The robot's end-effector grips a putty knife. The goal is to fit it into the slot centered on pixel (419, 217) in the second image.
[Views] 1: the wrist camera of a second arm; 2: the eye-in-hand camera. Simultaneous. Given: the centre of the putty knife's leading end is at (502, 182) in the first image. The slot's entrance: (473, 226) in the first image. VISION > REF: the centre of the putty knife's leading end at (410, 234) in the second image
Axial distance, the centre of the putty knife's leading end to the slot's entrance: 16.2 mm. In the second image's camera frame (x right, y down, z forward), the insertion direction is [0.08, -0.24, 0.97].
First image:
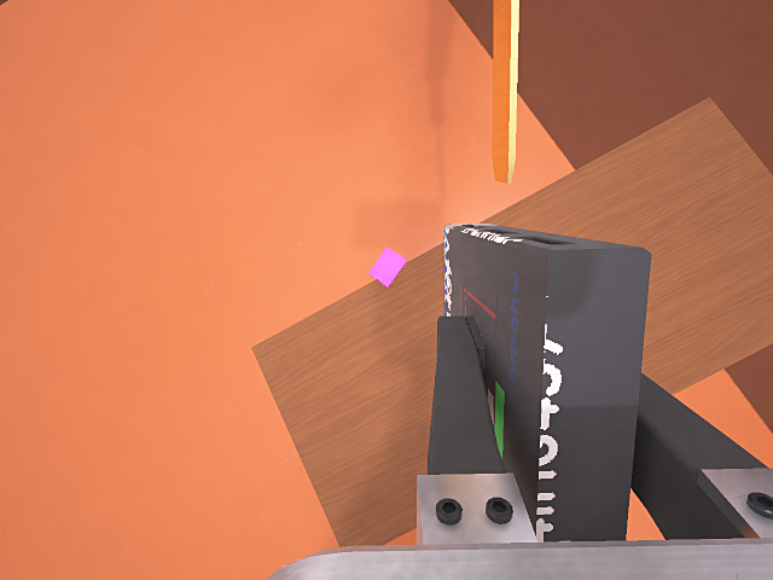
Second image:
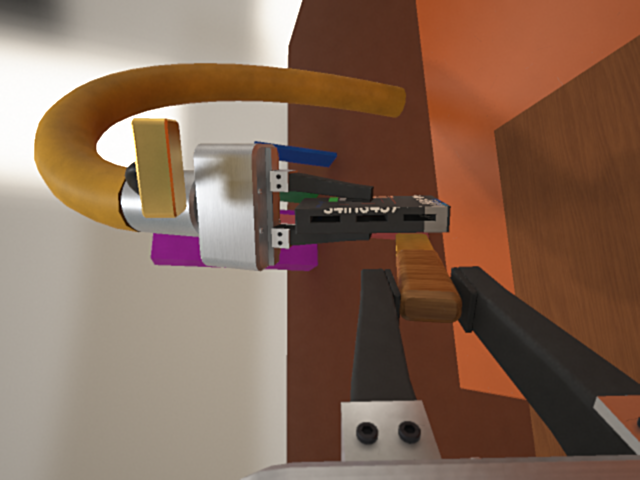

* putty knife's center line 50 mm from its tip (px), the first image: (505, 27)
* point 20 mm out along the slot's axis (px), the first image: (473, 173)
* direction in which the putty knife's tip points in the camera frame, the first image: [0.06, 0.95, 0.30]
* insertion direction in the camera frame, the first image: [0.03, 0.98, 0.19]
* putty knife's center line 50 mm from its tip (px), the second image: (414, 250)
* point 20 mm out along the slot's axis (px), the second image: (425, 223)
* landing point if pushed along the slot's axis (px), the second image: (406, 229)
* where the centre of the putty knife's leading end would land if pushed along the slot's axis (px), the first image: (501, 226)
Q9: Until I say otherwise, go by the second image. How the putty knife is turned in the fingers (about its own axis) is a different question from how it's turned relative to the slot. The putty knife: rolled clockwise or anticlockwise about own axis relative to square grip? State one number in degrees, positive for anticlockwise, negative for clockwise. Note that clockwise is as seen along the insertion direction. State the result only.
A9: 0
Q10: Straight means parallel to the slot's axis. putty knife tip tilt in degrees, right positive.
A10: 7
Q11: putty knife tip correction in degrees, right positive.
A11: -7
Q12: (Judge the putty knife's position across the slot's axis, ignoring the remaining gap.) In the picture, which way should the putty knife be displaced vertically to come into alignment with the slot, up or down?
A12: Up
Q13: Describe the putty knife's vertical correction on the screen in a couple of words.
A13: Move it up
